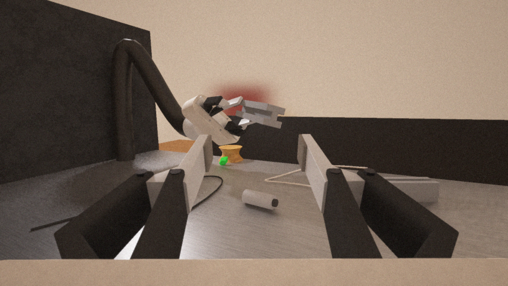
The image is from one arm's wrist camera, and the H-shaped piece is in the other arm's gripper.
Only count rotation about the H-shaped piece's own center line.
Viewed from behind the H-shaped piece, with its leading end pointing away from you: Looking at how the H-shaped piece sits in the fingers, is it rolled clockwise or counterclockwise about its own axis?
clockwise
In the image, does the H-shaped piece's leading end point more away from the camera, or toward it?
toward
